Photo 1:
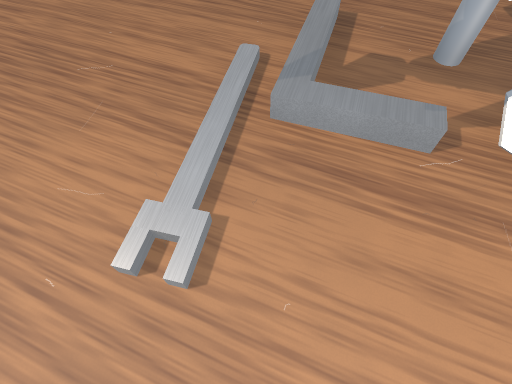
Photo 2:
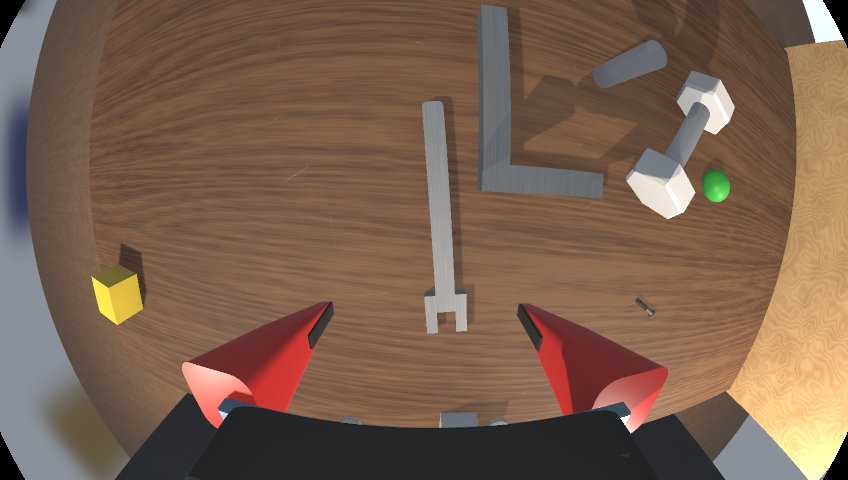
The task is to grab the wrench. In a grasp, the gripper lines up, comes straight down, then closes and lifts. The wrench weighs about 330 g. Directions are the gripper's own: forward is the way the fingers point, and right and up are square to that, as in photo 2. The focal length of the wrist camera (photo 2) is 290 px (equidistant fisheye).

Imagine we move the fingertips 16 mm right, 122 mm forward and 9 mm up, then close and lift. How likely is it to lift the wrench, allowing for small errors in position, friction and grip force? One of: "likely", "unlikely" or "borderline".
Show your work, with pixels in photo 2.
Open fingertips: (391, 234) and (495, 235)
Their height above the table: 3 mm
Way in: clear.
The fingers overlap it by 7 mm from their tips.
Width at the pads: 17 mm
Once gripped, the pads press on it head-on.
Weight: about 330 g
Center of mass: (441, 235), 1 mm horizontally from the middle of where it's gripped
The pads can hold that.
Answer: likely

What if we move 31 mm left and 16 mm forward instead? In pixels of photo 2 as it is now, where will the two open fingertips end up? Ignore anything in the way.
(290, 291) and (452, 297)

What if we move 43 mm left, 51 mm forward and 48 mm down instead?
(307, 329) and (429, 336)
